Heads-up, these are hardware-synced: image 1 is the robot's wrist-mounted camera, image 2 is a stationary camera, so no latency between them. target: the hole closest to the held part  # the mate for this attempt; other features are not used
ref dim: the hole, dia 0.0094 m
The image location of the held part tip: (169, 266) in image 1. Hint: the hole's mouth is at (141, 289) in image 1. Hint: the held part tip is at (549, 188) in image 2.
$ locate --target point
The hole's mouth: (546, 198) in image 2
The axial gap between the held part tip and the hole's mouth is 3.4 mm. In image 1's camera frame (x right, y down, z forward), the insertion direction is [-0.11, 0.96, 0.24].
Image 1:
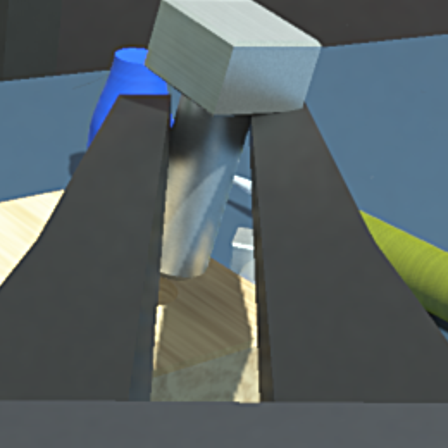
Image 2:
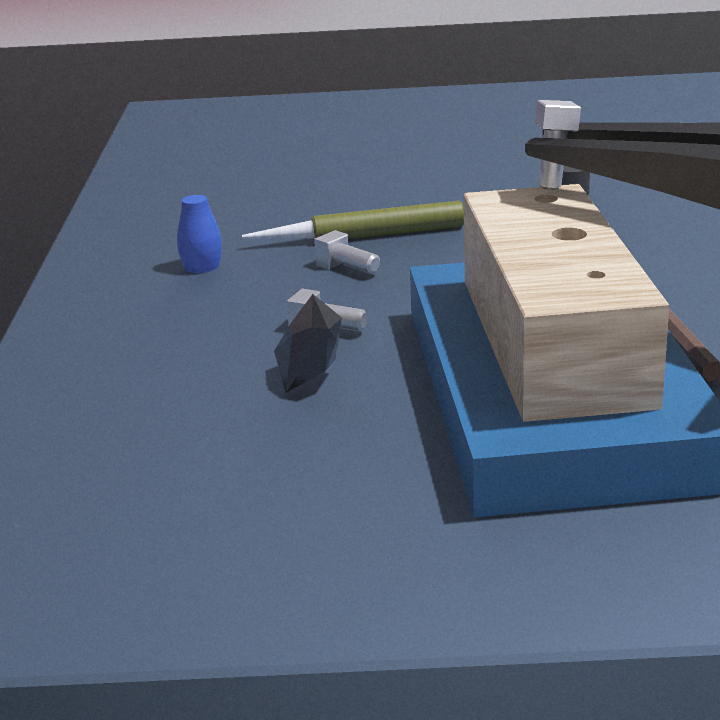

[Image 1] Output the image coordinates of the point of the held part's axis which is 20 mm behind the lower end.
(211, 122)
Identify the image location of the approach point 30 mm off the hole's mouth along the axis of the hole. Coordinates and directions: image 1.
(165, 62)
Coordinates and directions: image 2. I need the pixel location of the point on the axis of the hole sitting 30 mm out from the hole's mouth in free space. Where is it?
(547, 125)
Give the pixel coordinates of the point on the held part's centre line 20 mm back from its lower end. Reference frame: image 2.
(555, 138)
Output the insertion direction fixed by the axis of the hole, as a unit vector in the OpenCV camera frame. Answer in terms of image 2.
[0.05, 0.89, 0.46]
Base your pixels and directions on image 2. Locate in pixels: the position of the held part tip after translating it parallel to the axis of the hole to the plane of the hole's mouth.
(549, 196)
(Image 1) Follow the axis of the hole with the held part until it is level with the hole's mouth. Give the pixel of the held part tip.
(166, 291)
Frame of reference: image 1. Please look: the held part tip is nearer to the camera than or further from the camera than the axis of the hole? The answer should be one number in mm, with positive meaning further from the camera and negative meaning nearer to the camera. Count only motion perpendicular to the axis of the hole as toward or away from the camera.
0.2
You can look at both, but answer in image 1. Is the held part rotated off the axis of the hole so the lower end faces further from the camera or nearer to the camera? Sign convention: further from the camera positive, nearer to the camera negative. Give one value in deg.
1
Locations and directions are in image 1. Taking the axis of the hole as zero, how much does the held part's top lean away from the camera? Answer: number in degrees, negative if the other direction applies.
-1
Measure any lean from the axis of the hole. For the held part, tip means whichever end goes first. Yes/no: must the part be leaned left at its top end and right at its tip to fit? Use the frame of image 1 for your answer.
yes
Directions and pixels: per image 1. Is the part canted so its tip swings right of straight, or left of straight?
Left
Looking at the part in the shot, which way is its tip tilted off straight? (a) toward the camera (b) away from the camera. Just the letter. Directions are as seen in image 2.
a
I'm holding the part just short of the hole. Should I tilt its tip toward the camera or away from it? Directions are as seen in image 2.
Away from the camera.
